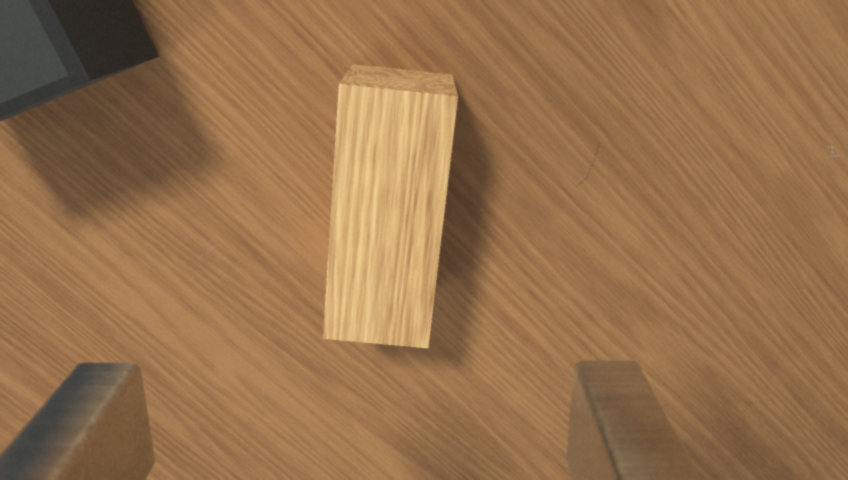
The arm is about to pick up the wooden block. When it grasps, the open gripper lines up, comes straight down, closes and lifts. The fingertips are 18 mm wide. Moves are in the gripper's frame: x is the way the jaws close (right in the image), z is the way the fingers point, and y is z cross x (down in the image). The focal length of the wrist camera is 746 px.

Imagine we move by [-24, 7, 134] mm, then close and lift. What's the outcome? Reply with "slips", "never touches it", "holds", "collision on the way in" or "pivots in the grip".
collision on the way in

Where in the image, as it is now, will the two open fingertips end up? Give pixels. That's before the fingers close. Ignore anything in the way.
[220, 196] and [415, 196]

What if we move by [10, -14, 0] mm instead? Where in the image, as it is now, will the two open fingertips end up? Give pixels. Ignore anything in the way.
[208, 328] and [646, 326]

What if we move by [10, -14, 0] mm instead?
[203, 327] and [641, 326]

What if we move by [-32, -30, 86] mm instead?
[124, 111] and [381, 109]

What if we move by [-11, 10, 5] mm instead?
[99, 448] and [489, 446]

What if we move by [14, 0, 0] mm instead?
[240, 413] and [658, 411]

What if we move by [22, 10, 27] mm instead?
[324, 376] and [657, 375]
